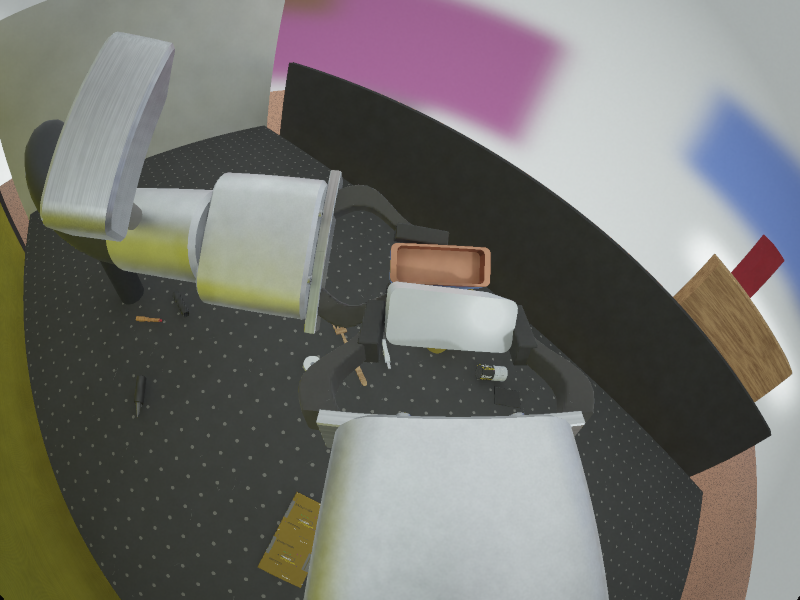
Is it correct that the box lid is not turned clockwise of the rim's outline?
No
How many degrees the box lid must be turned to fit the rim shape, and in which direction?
4° counterclockwise
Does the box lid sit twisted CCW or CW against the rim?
It sits twisted 4° CW.
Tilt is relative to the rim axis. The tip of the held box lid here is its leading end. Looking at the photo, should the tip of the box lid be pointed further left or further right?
It should be pointed further right.
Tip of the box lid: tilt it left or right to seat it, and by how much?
Right by 4°
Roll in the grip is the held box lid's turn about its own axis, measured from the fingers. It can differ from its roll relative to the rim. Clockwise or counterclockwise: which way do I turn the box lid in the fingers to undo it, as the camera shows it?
counterclockwise
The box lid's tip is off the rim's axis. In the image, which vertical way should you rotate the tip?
Down
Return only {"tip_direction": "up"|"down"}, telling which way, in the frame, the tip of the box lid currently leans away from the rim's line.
{"tip_direction": "up"}
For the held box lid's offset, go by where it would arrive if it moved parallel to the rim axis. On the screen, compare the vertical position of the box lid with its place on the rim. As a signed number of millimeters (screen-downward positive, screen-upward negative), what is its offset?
+23.4 mm
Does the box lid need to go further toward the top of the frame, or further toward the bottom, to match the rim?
Further toward the top
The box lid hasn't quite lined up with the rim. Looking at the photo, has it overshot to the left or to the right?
It has overshot to the left.
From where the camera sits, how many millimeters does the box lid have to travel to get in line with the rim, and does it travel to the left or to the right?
1.1 mm, to the right
